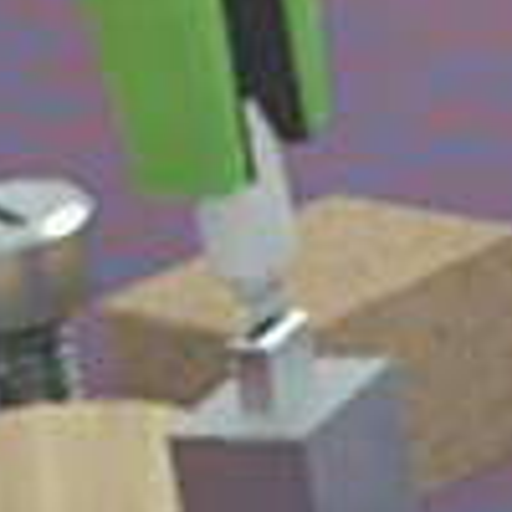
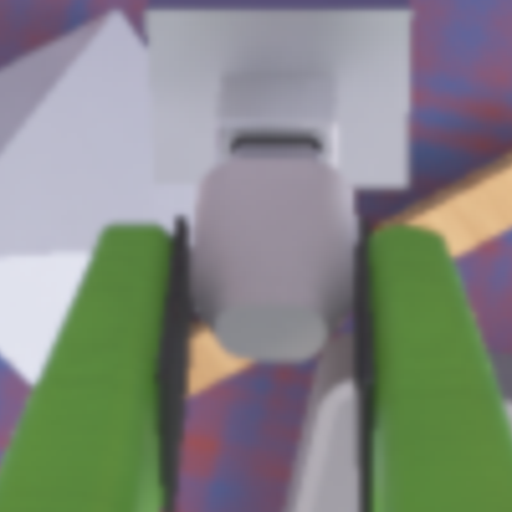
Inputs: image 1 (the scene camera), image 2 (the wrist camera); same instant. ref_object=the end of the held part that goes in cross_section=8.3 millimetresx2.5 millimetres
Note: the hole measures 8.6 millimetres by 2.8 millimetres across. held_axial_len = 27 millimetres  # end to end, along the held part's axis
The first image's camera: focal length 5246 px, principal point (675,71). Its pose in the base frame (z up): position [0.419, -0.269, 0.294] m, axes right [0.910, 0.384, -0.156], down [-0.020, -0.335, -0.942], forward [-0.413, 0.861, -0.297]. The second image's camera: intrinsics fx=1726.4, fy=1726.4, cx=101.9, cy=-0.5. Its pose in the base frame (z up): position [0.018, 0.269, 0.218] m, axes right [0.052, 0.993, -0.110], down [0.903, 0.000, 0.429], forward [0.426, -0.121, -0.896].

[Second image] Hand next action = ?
It's lined up and straight, so guide it straight in.

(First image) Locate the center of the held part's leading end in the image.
(264,316)

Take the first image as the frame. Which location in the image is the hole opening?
(265,326)

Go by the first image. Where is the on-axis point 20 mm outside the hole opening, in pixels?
(237,177)

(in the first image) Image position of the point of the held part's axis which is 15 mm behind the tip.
(242,203)

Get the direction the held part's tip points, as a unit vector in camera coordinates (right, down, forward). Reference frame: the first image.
[0.16, 0.94, 0.29]

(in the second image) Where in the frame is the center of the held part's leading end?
(276,156)

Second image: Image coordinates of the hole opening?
(276,148)

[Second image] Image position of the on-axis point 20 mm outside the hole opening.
(271,269)

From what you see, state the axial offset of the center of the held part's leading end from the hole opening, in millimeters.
1.4 mm

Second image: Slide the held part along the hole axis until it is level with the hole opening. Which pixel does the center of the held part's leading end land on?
(276,148)

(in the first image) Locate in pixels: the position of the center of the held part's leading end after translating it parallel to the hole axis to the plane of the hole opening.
(266,326)
